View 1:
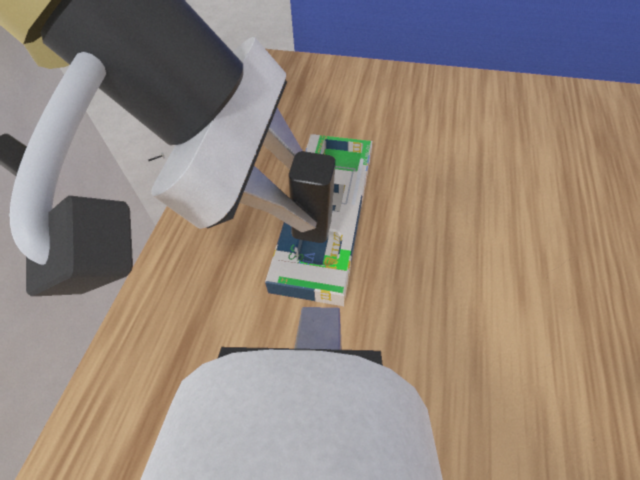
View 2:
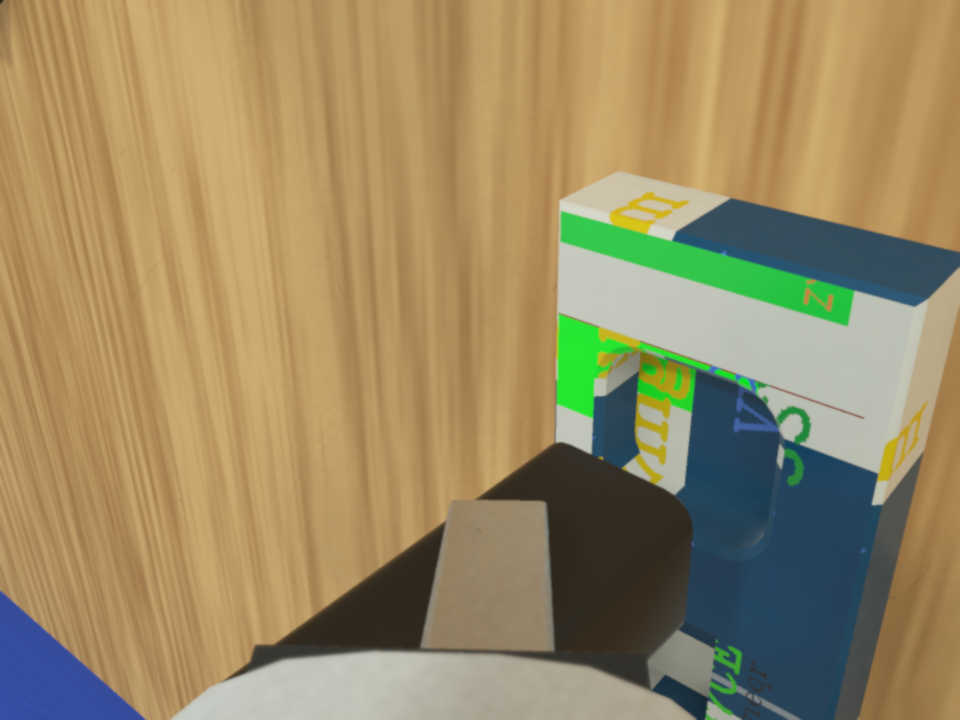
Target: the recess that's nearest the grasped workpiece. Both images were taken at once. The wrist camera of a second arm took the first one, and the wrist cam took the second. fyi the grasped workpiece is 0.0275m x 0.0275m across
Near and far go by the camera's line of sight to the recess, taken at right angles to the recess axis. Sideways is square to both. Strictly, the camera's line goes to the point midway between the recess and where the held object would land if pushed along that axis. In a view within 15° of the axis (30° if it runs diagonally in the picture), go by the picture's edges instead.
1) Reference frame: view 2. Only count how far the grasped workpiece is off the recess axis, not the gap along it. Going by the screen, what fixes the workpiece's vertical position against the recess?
Bring it higher
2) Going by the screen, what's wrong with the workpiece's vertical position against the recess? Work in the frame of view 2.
It's low
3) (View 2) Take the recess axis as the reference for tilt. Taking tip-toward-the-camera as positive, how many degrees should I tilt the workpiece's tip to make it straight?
-3 degrees
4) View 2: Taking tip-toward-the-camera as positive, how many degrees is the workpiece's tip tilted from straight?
3 degrees
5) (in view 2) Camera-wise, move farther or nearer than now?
Farther
